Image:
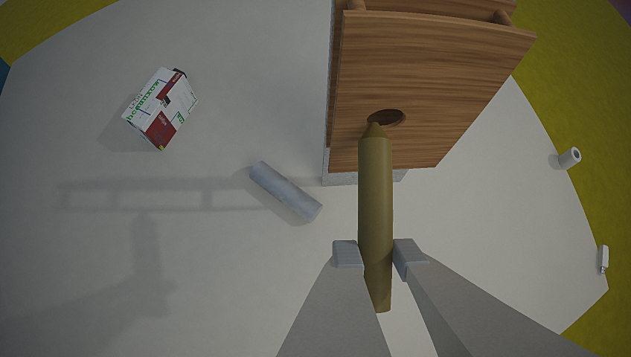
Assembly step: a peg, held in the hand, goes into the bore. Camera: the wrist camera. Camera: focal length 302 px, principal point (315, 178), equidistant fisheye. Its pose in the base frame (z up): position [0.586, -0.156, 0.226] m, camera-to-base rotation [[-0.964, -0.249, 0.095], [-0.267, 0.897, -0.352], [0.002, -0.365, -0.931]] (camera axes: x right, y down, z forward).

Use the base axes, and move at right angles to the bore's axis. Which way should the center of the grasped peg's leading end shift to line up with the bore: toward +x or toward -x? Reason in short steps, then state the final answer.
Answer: Move to the right ≈ 4.8 mm, along [-0.91, -0.31, 0.28]
Move away from the viewer ≈ 0.5 mm, along [-0.27, -0.09, -0.96]
x: 4.8 × -0.91 + 0.5 × -0.27 = -4.5 mm
Answer: -x
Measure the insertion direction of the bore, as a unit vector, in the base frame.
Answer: [0.33, -0.95, 0.00]
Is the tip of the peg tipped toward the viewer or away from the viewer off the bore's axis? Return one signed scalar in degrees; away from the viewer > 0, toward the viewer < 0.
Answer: -10
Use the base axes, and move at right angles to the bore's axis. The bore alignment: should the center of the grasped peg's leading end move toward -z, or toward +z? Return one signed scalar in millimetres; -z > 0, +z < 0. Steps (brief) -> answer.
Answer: Move to the right ≈ 4.8 mm, along [-0.91, -0.31, 0.28]
Move away from the viewer ≈ 0.5 mm, along [-0.27, -0.09, -0.96]
z: 4.8 × 0.28 + 0.5 × -0.96 = 0.9 mm
Answer: -0.9
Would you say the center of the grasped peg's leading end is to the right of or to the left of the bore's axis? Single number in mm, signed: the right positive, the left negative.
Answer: -4.8
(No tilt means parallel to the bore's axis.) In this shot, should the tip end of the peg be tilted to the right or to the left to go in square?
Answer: It should be tilted to the left.
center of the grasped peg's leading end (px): (374, 123)
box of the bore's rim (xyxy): [366, 109, 404, 130]
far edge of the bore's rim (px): (387, 129)
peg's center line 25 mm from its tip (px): (375, 185)
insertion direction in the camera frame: [-0.06, -0.93, 0.36]
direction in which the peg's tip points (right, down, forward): [0.02, -0.98, 0.17]
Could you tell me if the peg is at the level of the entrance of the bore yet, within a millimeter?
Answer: yes
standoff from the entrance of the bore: 0.5 mm
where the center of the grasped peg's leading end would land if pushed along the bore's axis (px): (373, 122)
